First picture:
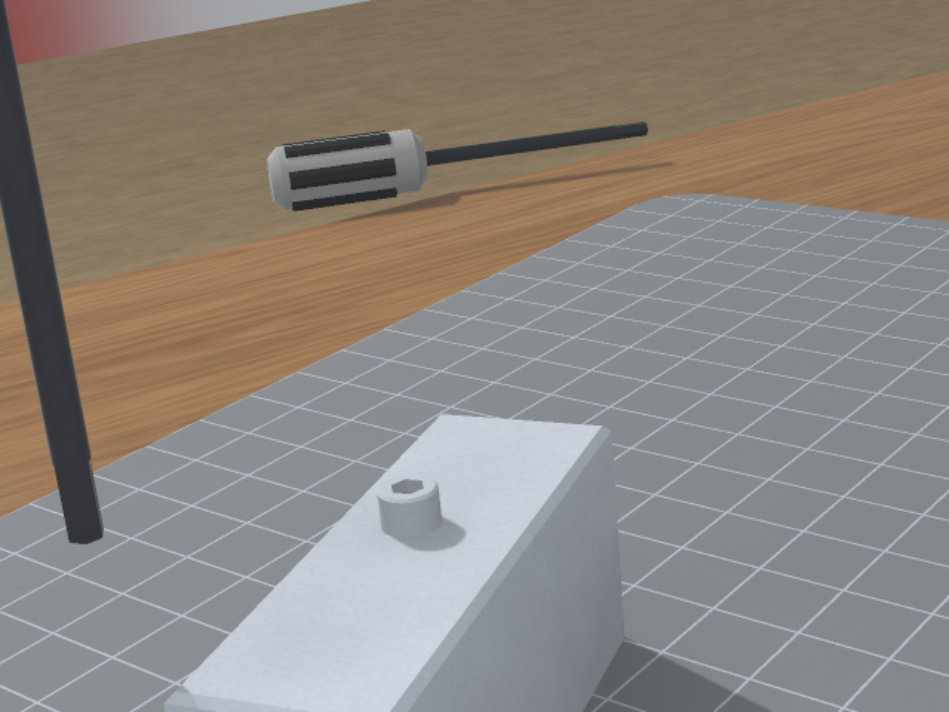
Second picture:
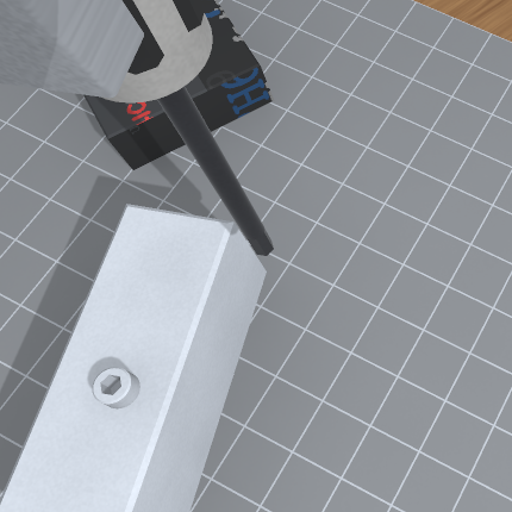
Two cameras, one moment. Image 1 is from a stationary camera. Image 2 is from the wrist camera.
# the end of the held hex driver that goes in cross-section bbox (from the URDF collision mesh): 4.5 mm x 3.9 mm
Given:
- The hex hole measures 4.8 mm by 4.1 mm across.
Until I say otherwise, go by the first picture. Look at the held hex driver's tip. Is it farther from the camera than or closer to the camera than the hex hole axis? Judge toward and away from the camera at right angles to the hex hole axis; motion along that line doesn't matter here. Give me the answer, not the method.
Closer
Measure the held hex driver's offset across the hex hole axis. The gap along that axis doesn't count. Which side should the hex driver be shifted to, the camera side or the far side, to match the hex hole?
The far side, 16 mm.
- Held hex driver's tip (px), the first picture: [86, 537]
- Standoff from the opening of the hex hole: 7 mm
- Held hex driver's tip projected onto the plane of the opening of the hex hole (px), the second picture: [271, 260]
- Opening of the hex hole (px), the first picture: [407, 486]
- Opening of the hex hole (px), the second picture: [110, 384]
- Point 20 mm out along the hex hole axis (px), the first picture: [391, 344]
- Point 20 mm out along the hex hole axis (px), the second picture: [67, 361]
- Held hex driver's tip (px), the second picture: [264, 248]
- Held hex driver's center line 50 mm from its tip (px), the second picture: [195, 132]
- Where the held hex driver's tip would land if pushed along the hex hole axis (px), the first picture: [97, 593]
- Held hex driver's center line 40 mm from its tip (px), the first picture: [23, 209]
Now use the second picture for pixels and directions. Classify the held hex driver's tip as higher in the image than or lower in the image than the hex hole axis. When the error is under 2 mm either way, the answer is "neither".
Higher
